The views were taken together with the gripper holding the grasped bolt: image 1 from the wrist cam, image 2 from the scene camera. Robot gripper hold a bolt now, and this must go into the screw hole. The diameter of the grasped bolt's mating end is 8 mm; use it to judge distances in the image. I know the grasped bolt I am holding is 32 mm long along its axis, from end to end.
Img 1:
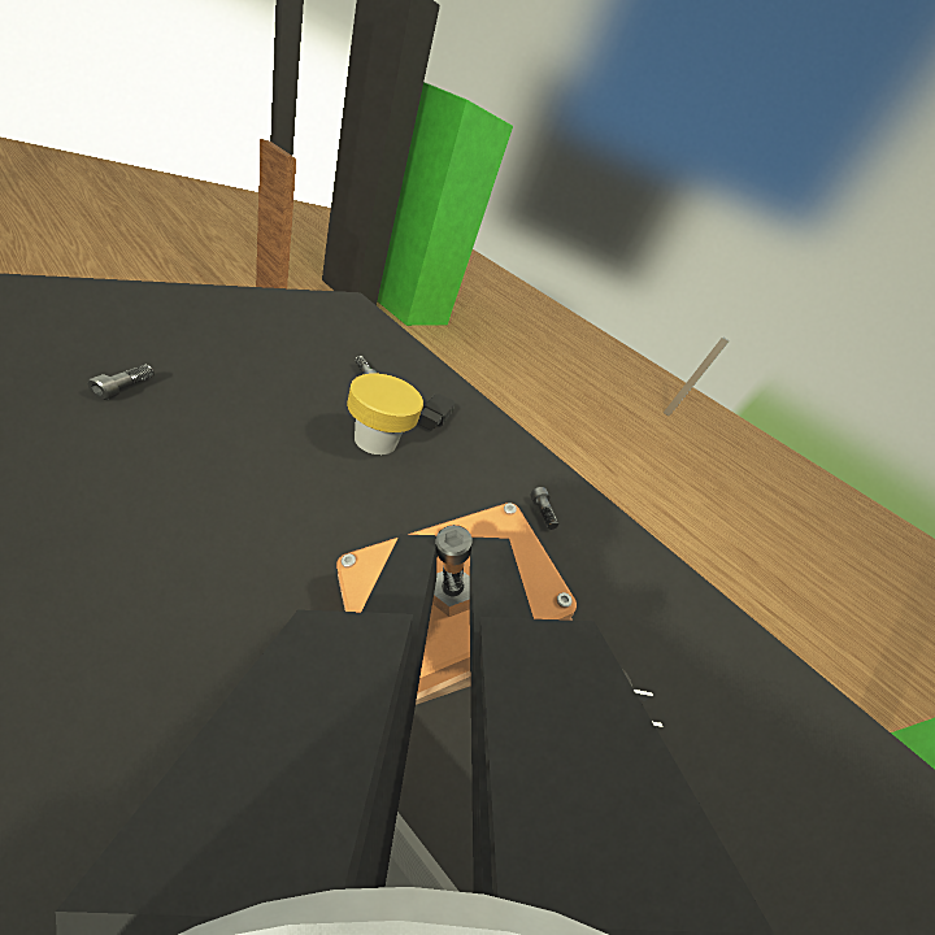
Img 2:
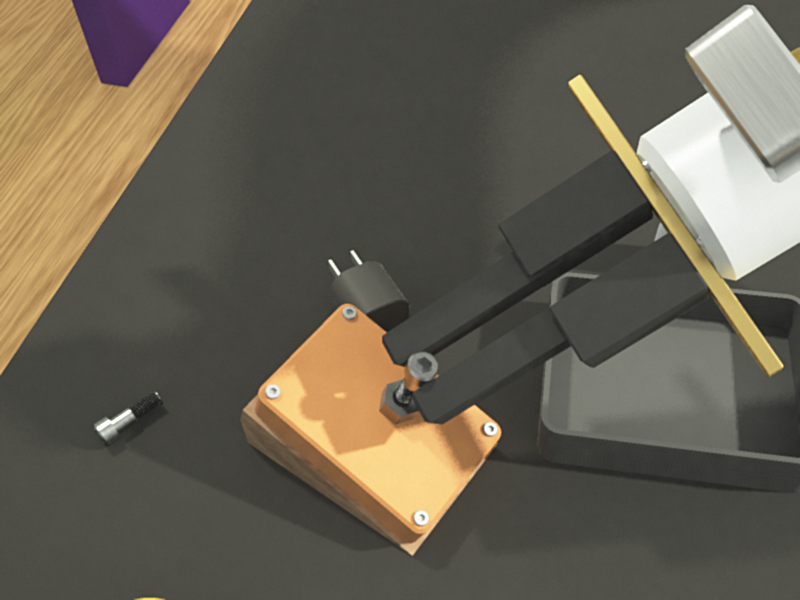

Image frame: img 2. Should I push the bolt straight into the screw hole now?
Yes. It's lined up and straight, so guide it straight in.
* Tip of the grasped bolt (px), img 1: [453, 582]
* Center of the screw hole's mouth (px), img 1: [452, 585]
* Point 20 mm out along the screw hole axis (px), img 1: [453, 560]
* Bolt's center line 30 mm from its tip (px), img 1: [453, 541]
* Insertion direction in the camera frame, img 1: [-0.04, 0.68, 0.73]
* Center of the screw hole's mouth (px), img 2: [403, 397]
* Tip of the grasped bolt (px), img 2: [404, 394]
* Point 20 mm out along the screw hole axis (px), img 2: [414, 379]
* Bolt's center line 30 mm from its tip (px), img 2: [422, 366]
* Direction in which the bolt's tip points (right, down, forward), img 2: [-0.23, 0.45, 0.86]
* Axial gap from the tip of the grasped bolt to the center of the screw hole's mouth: 3.0 mm
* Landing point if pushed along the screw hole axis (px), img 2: [402, 397]
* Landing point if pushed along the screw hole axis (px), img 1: [453, 585]
